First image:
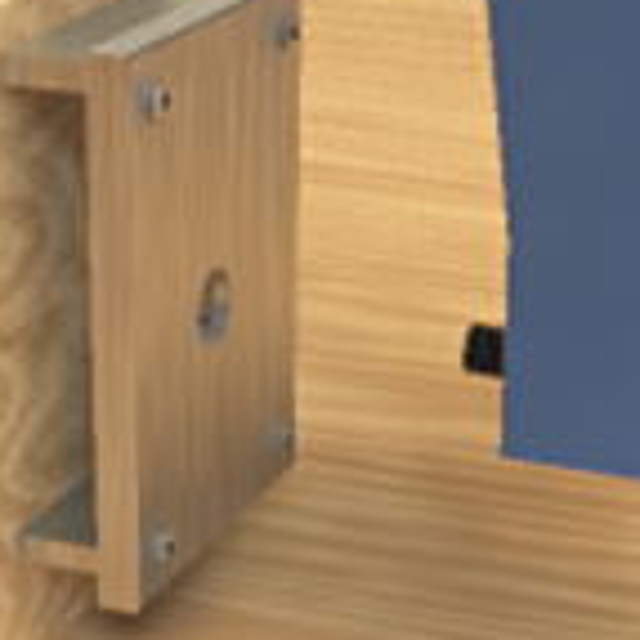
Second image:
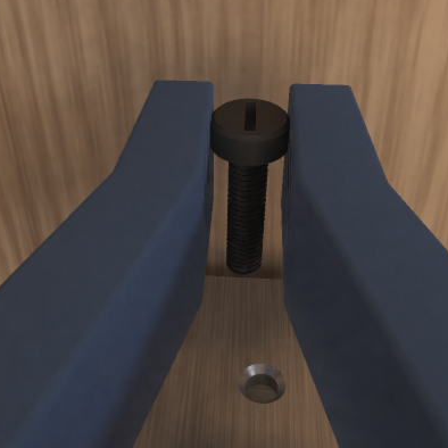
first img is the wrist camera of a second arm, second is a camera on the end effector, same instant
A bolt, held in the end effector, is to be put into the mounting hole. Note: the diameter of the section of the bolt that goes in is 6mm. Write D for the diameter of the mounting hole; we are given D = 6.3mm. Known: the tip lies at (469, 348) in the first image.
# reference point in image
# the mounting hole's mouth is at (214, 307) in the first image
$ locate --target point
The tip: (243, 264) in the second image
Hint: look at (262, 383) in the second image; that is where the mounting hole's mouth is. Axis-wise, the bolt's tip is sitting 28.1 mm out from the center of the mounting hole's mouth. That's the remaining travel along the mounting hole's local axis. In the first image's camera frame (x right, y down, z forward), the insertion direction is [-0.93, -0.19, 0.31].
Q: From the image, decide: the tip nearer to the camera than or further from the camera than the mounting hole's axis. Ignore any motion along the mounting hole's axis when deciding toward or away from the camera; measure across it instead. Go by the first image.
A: further
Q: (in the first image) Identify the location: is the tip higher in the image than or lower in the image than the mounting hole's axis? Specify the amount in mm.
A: lower, 0.3 mm
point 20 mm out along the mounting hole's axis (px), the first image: (385, 332)
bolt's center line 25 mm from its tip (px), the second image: (249, 136)
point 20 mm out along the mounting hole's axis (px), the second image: (267, 308)
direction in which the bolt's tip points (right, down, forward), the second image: [0.01, 0.81, 0.58]
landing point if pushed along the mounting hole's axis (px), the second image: (239, 373)
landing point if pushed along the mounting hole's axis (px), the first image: (229, 312)
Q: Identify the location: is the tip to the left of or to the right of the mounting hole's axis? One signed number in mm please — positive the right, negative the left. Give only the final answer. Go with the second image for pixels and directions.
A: -4.3
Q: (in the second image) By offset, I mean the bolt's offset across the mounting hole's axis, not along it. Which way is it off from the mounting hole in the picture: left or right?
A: Left
